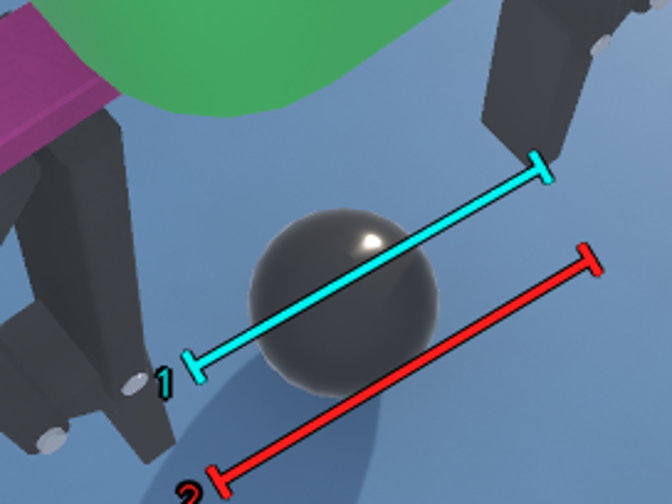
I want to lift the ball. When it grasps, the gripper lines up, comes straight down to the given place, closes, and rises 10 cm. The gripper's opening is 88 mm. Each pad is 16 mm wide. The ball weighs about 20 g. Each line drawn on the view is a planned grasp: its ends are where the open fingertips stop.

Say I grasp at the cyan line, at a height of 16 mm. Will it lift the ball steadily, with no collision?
Yes
